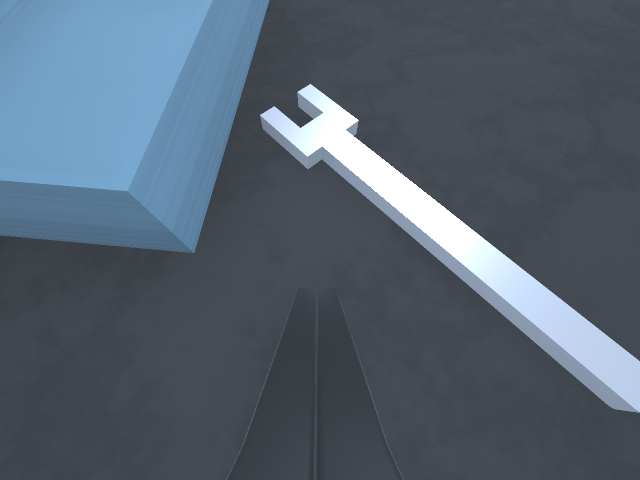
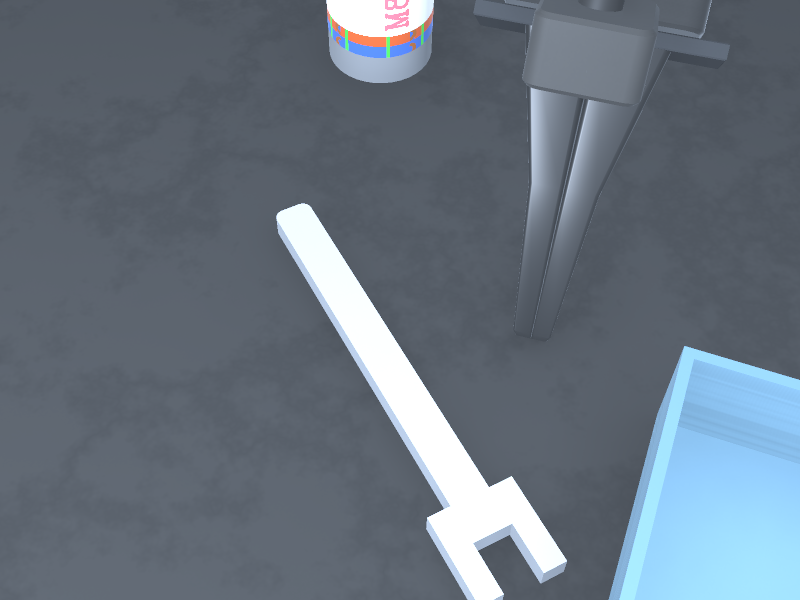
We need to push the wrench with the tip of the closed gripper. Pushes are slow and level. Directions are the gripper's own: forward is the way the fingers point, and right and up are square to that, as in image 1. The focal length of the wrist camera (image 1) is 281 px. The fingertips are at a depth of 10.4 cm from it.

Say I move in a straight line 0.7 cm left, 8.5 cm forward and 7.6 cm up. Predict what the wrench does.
It slides, and turns clockwise by about 20° (seen from above).
